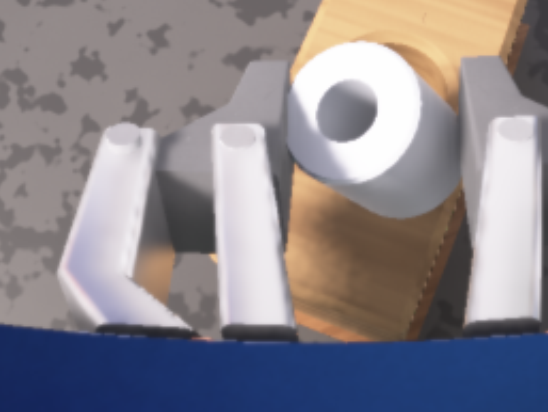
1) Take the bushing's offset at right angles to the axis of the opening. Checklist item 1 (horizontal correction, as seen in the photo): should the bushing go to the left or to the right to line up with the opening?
Left
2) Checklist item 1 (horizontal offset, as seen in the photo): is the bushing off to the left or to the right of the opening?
Right
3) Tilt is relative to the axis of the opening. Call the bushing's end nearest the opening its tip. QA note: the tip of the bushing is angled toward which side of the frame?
Right
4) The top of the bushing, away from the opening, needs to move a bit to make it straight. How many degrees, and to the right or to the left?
21° to the right
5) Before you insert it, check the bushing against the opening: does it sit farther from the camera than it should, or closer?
Closer
